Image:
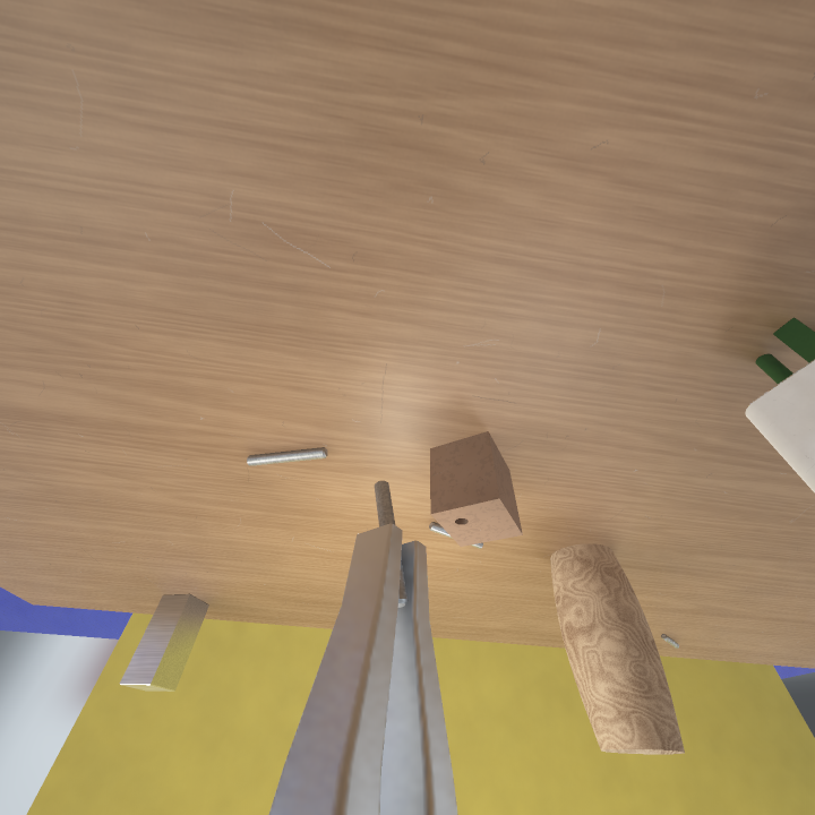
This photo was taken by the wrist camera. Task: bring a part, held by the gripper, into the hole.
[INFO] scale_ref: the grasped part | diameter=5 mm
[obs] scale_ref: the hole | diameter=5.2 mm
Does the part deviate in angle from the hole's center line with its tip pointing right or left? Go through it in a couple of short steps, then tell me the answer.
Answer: Tip at (381, 483)
30 mm back along its center line: (394, 573)
If it were straight, that would be at (371, 574)
The difference has a component of 22.4 px right
At about 3.58 px/mm, that's 22.4 / 3.58 = 6.3 mm
Its tail end leans asin(6.3 / 30) = 12° that way, so its tip points left
=> left
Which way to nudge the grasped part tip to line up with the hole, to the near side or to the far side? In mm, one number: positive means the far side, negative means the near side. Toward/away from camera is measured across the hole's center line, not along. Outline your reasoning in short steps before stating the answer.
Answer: Tip at (381, 483), hole at (461, 521)
Gap along the axis ≈ 1.5 mm
Pushed straight in, it lands at (381, 479)
Its miss has a component of 40.2 px to the near side
Scale that way ≈ 1.46 px/mm
Offset = 40.2 / 1.46 = 27.5 mm
=> 27.5
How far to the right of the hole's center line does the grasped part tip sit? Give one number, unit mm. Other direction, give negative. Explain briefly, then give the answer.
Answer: Tip at (381, 483), hole at (461, 521)
Gap along the axis ≈ 1.5 mm
Pushed straight in, it lands at (381, 479)
Its miss has a component of 79.8 px left
Scale that way ≈ 2.74 px/mm
Offset = 79.8 / 2.74 = 29.1 mm
=> -29.1
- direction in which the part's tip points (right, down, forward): [-0.17, -0.68, 0.71]
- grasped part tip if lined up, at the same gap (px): (461, 525)
